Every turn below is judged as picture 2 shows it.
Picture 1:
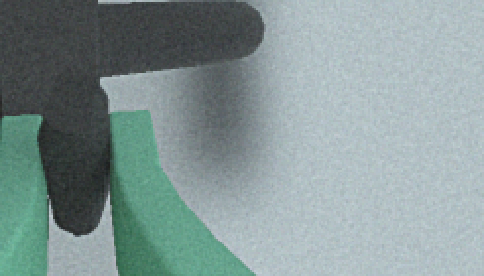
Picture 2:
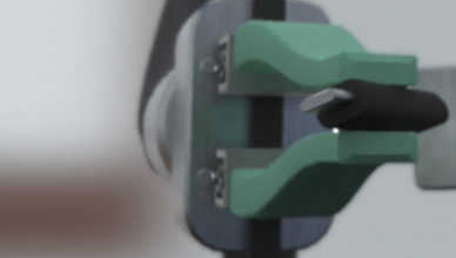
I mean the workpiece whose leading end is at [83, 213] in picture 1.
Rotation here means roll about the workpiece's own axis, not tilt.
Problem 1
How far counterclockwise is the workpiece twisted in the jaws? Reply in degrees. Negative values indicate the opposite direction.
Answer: 19
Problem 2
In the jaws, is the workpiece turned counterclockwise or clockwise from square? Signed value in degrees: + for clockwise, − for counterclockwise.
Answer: -19
